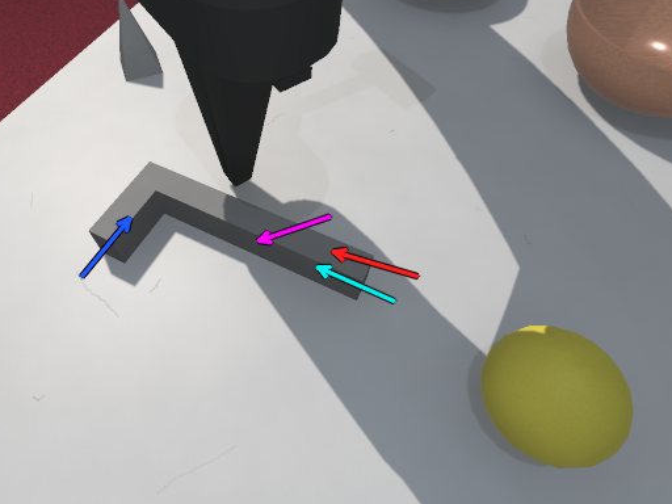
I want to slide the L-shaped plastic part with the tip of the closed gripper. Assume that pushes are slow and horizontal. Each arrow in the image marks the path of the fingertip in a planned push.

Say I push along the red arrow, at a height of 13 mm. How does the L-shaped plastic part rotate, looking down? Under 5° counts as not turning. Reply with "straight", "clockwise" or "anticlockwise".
straight
